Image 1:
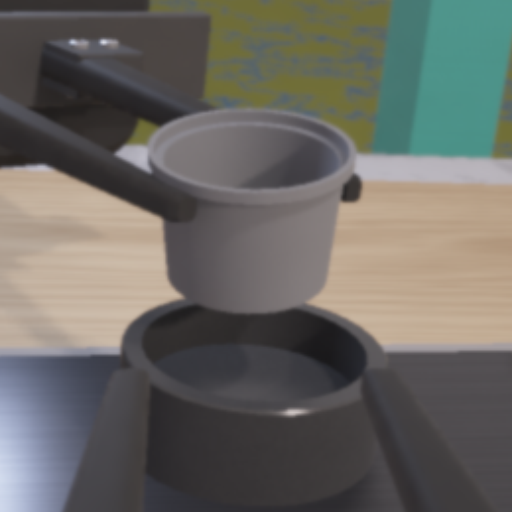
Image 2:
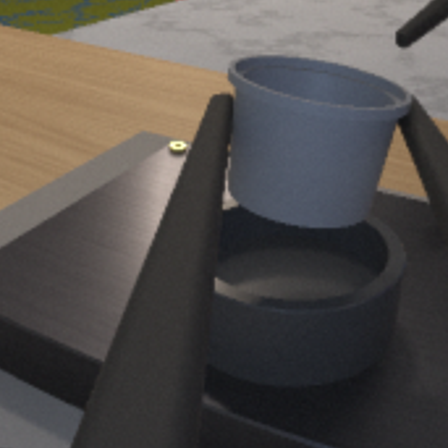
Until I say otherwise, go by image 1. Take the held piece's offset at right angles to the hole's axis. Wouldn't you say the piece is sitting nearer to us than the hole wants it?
No
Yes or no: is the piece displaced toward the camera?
No
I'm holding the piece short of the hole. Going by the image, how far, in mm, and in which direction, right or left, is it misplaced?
2.5 mm, left
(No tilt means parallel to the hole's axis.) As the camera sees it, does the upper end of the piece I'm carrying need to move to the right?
Yes
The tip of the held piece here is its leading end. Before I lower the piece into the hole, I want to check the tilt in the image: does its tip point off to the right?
Yes
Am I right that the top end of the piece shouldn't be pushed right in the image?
No
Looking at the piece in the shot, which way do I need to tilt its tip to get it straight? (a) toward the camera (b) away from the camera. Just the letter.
a
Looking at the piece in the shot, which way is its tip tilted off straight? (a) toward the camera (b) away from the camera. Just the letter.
b
